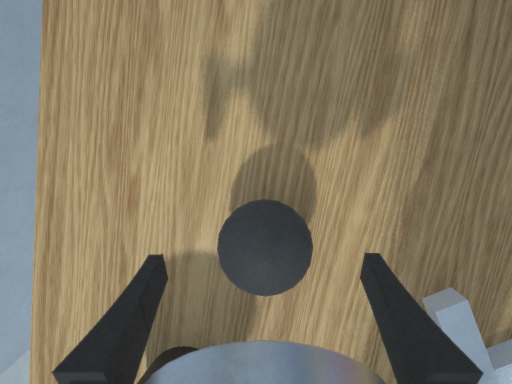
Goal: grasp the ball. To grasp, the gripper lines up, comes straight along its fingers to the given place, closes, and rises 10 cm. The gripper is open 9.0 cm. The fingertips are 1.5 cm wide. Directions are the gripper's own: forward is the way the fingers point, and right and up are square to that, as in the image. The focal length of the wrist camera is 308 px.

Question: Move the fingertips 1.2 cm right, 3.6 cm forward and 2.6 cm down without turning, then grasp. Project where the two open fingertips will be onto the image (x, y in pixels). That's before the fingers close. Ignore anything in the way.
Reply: [208, 256] and [358, 255]

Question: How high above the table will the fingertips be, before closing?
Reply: 3.6 cm

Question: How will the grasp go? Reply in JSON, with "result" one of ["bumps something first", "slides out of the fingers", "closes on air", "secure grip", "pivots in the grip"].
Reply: {"result": "secure grip"}

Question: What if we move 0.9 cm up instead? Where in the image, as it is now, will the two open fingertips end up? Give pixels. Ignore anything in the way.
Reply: [162, 250] and [365, 249]

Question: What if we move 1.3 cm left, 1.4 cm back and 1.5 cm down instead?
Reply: [134, 314] and [336, 314]

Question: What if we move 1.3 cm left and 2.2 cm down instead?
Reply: [146, 300] and [328, 299]

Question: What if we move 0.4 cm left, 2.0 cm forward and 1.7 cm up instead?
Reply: [163, 212] and [348, 210]
